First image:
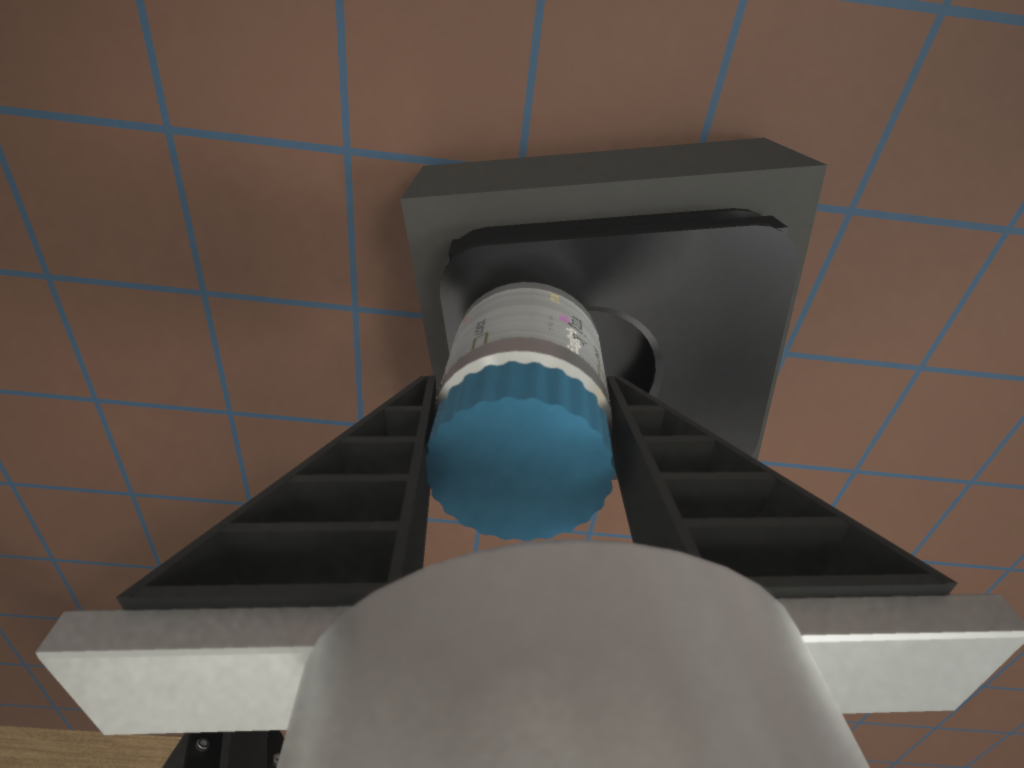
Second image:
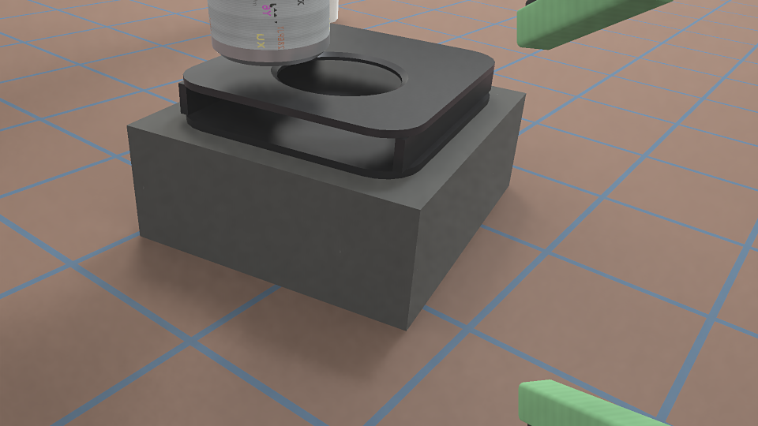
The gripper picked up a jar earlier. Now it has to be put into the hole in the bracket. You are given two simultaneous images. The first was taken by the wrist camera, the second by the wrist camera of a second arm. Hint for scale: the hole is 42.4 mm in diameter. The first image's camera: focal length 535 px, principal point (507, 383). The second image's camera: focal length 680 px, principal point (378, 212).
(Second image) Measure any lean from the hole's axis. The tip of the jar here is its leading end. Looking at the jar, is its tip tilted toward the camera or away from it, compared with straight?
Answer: away

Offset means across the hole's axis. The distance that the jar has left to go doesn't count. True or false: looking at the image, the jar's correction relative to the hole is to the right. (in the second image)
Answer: True

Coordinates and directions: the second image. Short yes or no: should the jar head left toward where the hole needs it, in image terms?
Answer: No

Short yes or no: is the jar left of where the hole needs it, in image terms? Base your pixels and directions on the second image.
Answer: Yes

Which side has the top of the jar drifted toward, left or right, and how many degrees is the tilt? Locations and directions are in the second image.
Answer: Left, 2°

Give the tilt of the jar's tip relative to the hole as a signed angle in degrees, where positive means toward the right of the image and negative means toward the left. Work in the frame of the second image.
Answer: +2°

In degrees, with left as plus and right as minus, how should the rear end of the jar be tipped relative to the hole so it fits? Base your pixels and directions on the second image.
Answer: -2°

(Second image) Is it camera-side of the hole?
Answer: Yes.

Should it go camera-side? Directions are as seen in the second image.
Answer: No.
